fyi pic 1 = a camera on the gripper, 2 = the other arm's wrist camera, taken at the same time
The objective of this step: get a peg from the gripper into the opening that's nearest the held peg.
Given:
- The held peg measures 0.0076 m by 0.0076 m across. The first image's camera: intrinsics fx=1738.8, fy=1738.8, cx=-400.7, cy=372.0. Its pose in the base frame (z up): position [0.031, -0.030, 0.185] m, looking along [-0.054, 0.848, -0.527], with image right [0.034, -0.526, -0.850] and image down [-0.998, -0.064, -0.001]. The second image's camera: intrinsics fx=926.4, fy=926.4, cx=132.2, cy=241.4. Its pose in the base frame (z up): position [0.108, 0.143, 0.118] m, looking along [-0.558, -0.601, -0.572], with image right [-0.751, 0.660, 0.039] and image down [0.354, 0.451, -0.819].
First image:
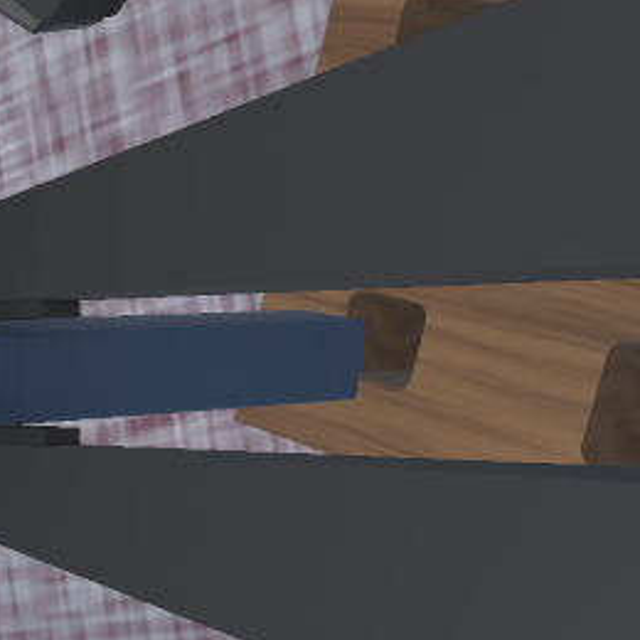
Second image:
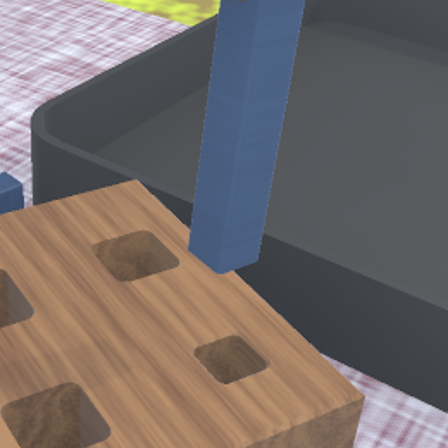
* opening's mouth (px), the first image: (377, 338)
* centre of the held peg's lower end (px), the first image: (325, 354)
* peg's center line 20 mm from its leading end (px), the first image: (180, 362)
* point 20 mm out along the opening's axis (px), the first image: (247, 335)
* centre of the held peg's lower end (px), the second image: (222, 254)
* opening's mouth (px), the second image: (230, 356)
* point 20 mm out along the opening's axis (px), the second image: (244, 245)
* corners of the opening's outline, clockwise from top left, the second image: (189, 347), (237, 330), (271, 365), (222, 384)
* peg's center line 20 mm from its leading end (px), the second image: (242, 127)
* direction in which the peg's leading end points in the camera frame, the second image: [-0.07, 0.83, 0.55]
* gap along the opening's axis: 15 mm
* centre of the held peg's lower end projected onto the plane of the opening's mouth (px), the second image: (213, 335)
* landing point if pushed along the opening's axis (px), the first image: (422, 355)

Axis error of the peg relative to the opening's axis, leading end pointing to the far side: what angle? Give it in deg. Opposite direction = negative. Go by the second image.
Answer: -1

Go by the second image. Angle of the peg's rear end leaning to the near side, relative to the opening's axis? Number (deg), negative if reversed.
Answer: -1

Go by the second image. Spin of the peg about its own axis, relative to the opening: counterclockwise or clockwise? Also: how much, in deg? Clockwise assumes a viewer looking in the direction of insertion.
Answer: 6° counterclockwise

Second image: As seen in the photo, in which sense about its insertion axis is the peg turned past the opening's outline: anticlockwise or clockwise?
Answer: anticlockwise

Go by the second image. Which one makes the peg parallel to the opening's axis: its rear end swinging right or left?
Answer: left

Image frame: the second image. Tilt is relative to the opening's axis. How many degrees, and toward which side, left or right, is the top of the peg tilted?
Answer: 2 degrees, right

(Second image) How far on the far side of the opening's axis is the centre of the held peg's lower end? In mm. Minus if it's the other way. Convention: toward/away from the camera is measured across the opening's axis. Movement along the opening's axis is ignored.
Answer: 4

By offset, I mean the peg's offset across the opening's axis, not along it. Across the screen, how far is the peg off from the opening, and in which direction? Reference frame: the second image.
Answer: 3 mm to the left

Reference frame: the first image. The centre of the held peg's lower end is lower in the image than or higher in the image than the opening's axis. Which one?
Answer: lower
